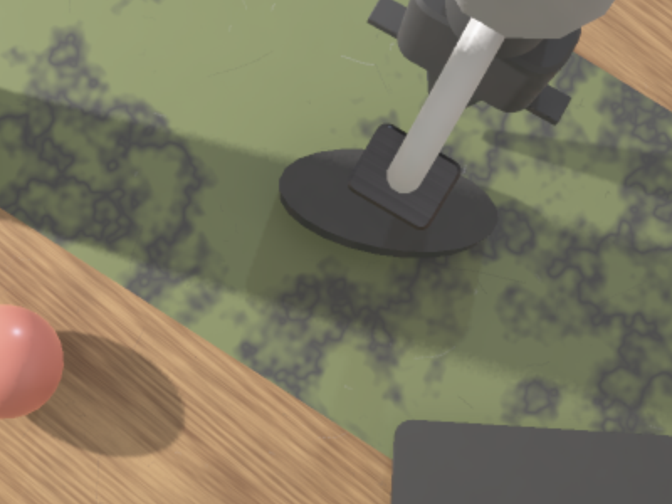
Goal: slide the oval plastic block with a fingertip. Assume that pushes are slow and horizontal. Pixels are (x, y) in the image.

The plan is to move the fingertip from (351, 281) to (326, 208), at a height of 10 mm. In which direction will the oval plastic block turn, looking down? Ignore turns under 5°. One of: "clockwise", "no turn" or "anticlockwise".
clockwise

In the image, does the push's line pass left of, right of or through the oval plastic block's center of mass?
Left of it

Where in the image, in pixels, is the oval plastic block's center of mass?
(385, 204)

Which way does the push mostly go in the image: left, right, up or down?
up
